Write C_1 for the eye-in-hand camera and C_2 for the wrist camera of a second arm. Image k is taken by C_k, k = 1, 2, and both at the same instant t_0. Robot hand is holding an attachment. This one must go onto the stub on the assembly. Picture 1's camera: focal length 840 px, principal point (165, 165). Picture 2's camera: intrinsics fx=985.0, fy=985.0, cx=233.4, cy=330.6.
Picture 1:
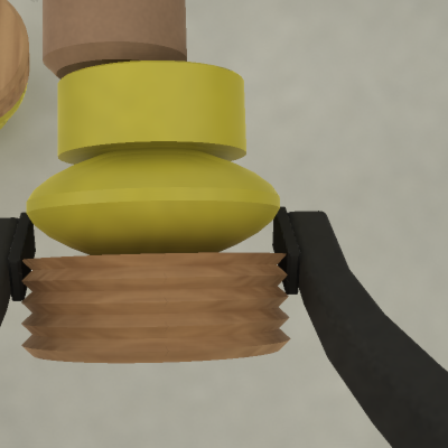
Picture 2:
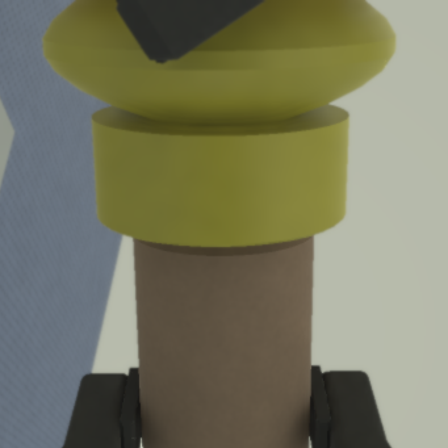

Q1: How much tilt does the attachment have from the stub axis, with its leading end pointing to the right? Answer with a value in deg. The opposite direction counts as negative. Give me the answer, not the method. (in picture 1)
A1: 0
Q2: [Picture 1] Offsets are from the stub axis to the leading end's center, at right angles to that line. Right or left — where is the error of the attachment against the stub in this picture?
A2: Right
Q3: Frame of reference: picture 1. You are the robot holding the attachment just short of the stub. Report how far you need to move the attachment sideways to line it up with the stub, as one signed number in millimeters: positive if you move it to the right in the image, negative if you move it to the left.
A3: -5.4 mm
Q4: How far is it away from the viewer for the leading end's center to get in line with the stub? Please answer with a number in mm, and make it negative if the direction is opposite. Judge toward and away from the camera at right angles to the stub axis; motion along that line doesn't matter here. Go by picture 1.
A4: -0.2
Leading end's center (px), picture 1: (150, 83)
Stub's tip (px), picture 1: (115, 74)
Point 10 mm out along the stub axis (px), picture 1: (116, 139)
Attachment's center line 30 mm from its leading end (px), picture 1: (155, 283)
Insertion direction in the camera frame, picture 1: [-0.02, -0.99, 0.13]
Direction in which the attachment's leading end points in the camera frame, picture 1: [-0.02, -0.99, 0.13]
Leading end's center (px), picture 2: (221, 212)
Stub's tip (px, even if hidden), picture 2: (223, 213)
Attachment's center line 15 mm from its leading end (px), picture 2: (220, 77)
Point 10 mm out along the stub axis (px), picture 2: (222, 129)
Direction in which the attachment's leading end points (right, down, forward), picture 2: [0.01, 0.93, 0.36]
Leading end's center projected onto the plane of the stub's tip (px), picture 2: (221, 225)
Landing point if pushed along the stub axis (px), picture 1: (150, 74)
